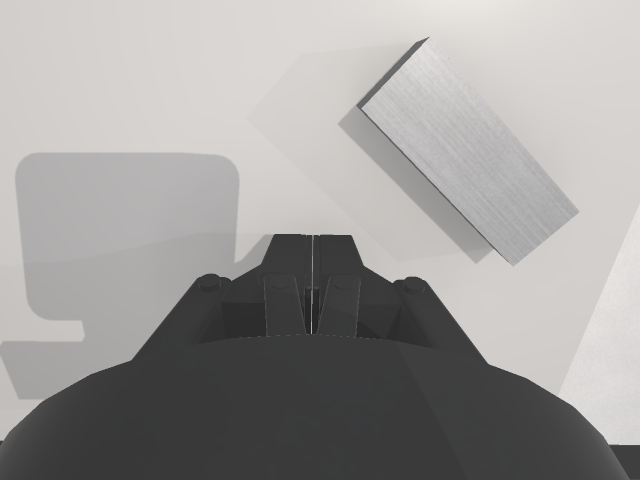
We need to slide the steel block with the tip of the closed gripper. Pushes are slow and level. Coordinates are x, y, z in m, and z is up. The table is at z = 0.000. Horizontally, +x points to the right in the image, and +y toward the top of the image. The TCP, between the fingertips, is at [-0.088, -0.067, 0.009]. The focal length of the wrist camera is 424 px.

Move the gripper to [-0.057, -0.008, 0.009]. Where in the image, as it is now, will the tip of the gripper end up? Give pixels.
[449, 33]

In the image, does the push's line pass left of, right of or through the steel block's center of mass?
Left of it

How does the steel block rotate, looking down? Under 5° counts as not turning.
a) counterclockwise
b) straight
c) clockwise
c
